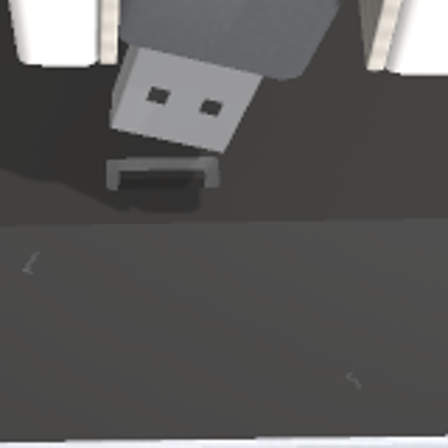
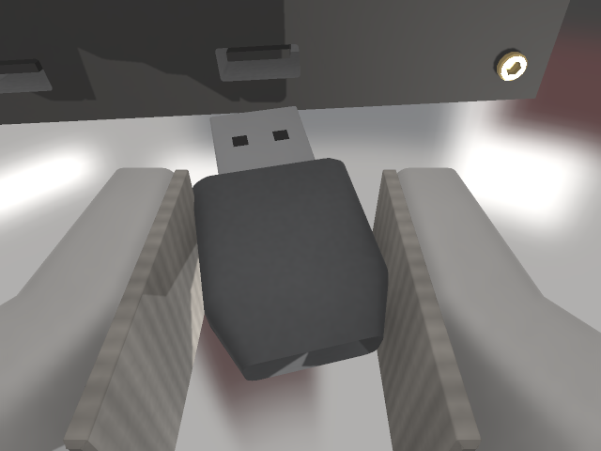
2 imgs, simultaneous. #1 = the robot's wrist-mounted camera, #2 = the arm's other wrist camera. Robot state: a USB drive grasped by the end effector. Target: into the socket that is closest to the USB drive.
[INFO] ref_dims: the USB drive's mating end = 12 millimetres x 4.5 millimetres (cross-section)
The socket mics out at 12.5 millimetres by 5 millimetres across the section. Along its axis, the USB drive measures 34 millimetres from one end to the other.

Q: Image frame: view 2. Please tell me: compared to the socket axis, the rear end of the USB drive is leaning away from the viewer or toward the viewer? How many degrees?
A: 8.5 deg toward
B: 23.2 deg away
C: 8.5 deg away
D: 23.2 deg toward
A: C
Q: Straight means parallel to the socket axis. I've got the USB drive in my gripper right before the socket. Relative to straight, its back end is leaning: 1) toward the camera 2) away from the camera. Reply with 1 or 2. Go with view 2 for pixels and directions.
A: 2
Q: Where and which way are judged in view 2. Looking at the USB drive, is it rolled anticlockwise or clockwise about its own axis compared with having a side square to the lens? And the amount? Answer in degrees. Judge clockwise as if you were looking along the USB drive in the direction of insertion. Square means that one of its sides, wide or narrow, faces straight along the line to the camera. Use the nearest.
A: Clockwise, 7.3 deg
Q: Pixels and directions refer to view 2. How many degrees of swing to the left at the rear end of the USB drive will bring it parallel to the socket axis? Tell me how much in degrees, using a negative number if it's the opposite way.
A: 16.8
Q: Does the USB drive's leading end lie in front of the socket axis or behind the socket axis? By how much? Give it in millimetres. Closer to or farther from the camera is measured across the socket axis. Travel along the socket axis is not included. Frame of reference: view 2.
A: Behind, 5 mm
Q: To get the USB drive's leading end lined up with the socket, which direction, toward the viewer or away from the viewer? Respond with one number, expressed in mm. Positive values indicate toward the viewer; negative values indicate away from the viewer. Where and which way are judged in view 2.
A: 5
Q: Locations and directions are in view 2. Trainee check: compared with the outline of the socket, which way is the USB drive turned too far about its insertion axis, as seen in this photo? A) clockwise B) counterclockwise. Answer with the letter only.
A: A
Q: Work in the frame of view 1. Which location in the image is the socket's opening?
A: (162,173)
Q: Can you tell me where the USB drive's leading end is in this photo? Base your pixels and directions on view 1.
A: (168,123)
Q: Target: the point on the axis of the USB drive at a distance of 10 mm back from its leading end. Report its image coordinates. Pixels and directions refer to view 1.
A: (200,48)
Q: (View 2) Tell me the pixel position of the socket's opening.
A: (258,63)
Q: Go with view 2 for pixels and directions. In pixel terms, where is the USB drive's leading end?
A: (254,123)
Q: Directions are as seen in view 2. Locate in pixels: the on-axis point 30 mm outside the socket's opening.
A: (230,177)
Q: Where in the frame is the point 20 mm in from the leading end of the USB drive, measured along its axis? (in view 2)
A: (283,238)
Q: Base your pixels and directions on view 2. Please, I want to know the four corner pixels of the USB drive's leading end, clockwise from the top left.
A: (209,115), (296,104), (295,129), (214,141)
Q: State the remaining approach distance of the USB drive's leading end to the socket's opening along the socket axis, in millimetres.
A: 10 mm
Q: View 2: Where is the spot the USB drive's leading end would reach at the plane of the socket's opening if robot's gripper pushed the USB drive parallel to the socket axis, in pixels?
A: (260,94)
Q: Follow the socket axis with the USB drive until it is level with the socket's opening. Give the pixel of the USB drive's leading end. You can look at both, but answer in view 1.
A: (162,203)
